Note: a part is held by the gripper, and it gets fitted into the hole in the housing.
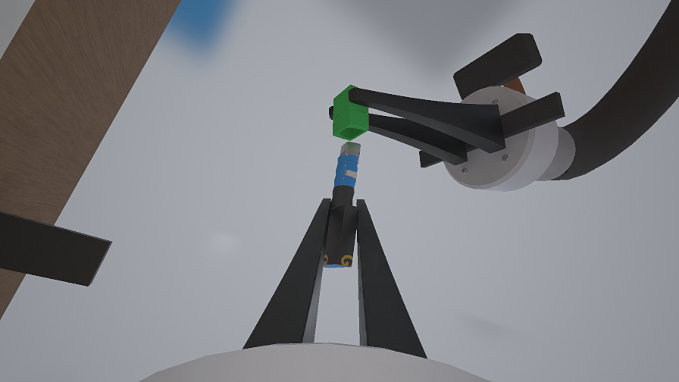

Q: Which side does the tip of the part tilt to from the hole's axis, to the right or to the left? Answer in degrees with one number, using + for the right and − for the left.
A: +7
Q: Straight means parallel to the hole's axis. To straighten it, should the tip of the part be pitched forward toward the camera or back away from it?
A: The tip should be pitched forward toward the camera.
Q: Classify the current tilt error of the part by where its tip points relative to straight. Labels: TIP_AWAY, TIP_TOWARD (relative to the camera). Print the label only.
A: TIP_AWAY
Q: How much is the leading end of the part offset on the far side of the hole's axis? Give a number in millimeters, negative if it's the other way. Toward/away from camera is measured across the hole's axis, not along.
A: +5.3
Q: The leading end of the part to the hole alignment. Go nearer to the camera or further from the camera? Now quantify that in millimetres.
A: Nearer, 5.3 mm
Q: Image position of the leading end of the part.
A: (350, 145)
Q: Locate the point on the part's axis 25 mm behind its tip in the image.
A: (344, 187)
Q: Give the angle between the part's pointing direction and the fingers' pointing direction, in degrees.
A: 50 deg
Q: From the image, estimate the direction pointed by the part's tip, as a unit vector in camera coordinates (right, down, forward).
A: [0.14, -0.94, 0.32]
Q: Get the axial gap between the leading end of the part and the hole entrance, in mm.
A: 5.3 mm
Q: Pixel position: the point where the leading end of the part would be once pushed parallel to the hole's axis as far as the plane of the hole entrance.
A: (350, 137)
